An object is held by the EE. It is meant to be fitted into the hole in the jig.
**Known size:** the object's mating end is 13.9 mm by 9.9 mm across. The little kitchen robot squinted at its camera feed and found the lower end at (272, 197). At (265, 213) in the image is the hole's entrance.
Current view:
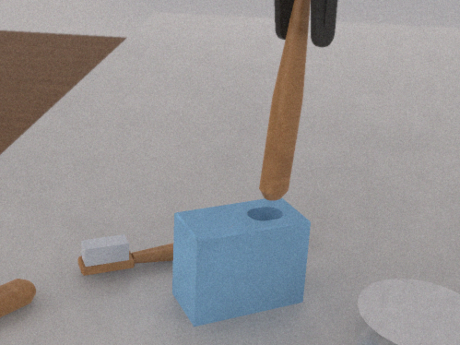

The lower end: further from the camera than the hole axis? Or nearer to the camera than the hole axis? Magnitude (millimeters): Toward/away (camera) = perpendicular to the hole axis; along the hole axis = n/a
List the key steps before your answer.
Lower end at (272, 197), hole at (265, 213)
Gap along the axis ≈ 9.6 mm
Pushed straight in, it lands at (270, 217)
Its miss has a component of 3.2 px nearer to the camera
Scale that way ≈ 1.04 px/mm
Offset = 3.2 / 1.04 = 3.1 mm
Answer: nearer, 3.1 mm
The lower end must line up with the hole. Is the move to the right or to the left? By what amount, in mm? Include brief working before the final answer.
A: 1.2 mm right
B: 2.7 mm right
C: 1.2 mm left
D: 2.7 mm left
Lower end at (272, 197), hole at (265, 213)
Gap along the axis ≈ 9.6 mm
Pushed straight in, it lands at (270, 217)
Its miss has a component of 6.2 px to the right
Scale that way ≈ 2.3 px/mm
Offset = 6.2 / 2.3 = 2.7 mm
Answer: D
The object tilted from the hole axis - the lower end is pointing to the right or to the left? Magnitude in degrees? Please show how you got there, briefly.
Lower end at (272, 197)
50 mm back along its center line: (289, 85)
If it were straight, that would be at (281, 85)
The difference has a component of 8.4 px to the right
At about 2.47 px/mm, that's 8.4 / 2.47 = 3.4 mm
Its back end leans asin(3.4 / 50) = 4° that way, so its lower end points to the left
Answer: left, 4°
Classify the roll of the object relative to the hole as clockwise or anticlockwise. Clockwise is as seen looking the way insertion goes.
anticlockwise
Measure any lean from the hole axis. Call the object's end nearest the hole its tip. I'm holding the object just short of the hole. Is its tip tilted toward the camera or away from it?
Toward the camera.
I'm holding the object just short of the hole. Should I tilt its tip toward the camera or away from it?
Away from the camera.
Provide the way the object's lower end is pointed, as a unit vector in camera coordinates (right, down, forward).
[-0.10, 0.95, 0.29]
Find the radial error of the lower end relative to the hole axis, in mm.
4.1 mm
